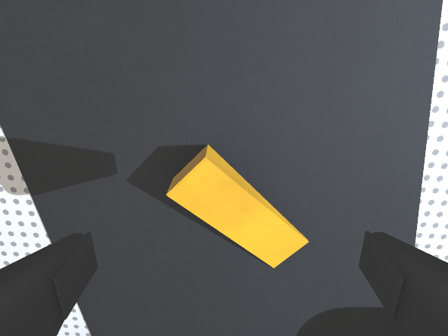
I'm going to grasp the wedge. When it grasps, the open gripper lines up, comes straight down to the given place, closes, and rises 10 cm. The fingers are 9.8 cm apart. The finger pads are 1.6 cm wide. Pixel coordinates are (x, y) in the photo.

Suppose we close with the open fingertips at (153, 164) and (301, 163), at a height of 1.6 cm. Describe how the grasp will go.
It slips out as the fingers close.
